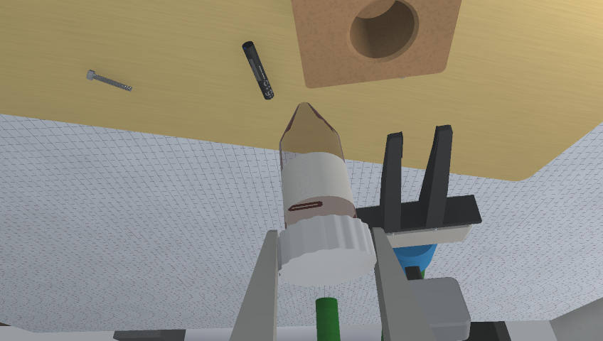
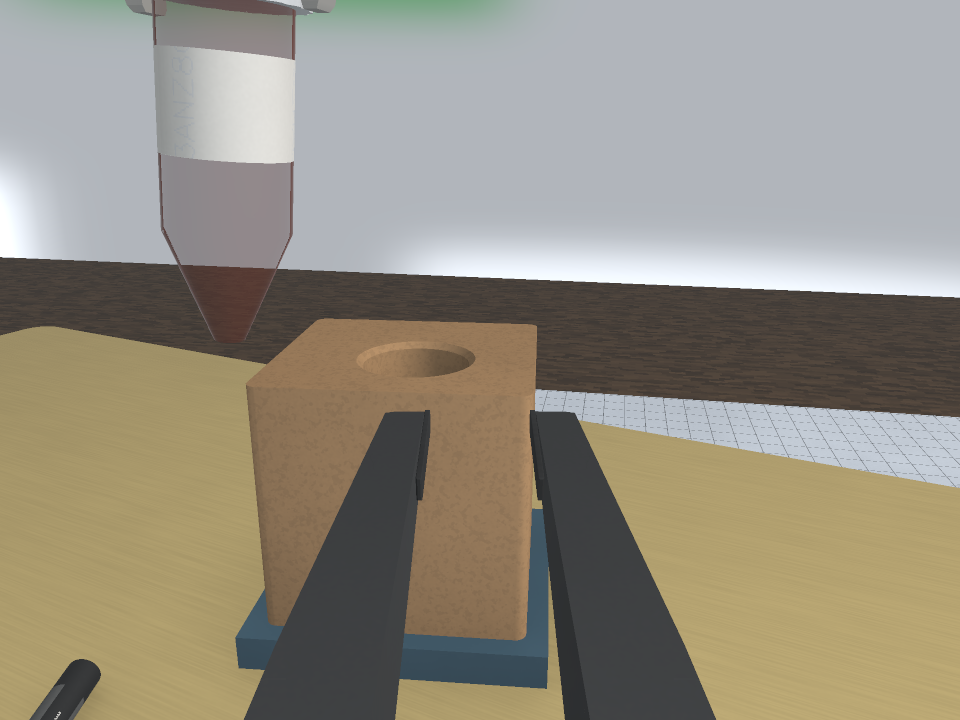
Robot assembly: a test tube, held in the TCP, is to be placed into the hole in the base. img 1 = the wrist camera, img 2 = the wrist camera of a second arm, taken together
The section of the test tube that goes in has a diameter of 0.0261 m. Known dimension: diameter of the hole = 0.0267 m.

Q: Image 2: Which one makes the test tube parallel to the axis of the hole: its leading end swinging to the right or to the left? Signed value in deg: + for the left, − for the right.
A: -5
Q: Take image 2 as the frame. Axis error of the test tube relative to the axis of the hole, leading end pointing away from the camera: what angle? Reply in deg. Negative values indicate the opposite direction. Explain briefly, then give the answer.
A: If it were straight, the test tube would be seen about 74° from end-on
It's seen about 73° from end-on
Its rear end leans 74 - 73 = 1° nearer to the camera, so its leading end points further from the camera
Answer: 1
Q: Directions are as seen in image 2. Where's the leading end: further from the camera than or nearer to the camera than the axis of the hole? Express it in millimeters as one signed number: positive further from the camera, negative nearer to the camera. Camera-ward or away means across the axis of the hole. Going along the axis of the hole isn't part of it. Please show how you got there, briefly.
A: Image 2: leading end at (229, 338), hole at (416, 358)
Image 1: leading end at (304, 107), hole at (382, 33)
Let g be the gap along the axis, d the offset away from image 2's camera, and s the offset to the right in image 2
s ≈ -42.4 mm
In image 2 it looks 5.1 mm out along the axis: 0.95 g + 0.3 d + 0.04 s = 5.1
In image 1 it looks 18.8 mm out along the axis: 0.56 g - 0.83 d - 0.01 s = 18.8
Solving: g = 11.7 mm, d = -14.3 mm
Answer: -14.3
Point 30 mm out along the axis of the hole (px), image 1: (394, 79)
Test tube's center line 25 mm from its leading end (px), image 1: (310, 147)
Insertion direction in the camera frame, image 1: [-0.01, -0.80, 0.59]
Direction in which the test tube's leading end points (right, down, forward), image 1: [-0.09, -0.79, 0.60]
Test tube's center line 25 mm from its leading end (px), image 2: (228, 223)
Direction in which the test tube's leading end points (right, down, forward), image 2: [-0.09, 0.95, 0.31]
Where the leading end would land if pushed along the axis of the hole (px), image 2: (234, 387)
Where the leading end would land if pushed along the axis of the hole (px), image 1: (303, 91)
